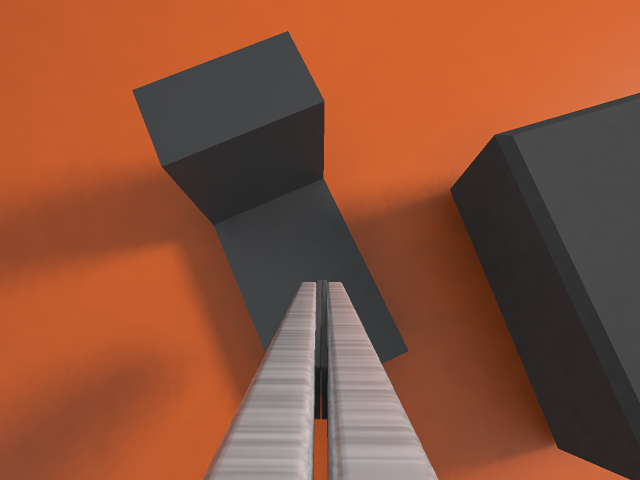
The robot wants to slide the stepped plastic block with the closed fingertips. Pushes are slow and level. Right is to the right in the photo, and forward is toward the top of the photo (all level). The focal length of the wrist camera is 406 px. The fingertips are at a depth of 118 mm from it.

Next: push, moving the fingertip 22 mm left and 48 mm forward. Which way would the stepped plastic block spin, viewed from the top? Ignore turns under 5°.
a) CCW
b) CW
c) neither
c

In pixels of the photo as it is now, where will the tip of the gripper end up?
[251, 152]

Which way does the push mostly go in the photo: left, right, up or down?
up
